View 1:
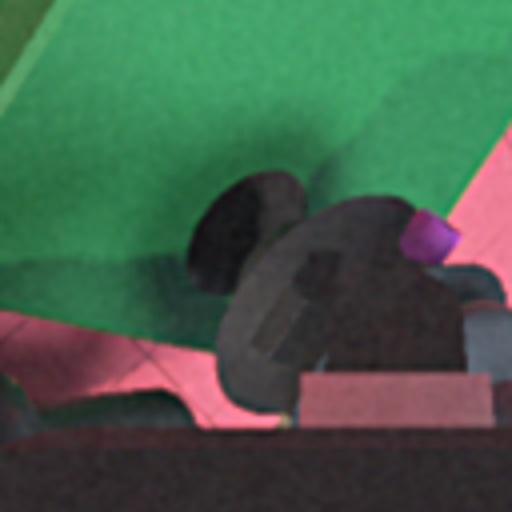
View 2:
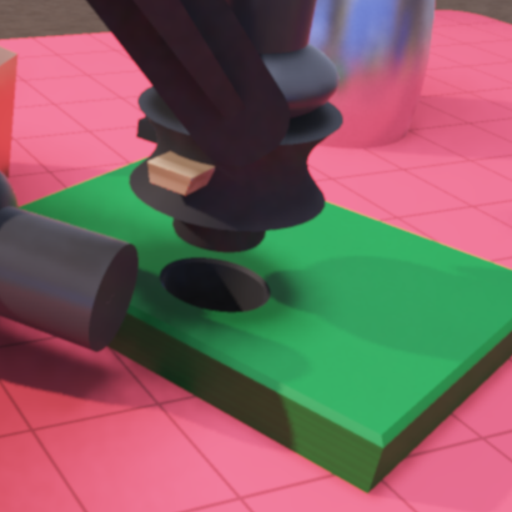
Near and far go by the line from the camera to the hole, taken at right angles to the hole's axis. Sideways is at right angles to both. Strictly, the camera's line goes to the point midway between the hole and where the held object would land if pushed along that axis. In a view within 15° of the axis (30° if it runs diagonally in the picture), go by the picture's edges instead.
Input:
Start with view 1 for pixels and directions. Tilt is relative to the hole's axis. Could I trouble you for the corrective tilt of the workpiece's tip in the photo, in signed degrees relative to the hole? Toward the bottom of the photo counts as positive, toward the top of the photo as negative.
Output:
+2°

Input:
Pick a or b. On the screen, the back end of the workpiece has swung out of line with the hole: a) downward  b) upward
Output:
a

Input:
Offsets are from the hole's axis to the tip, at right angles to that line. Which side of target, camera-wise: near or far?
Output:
Near.
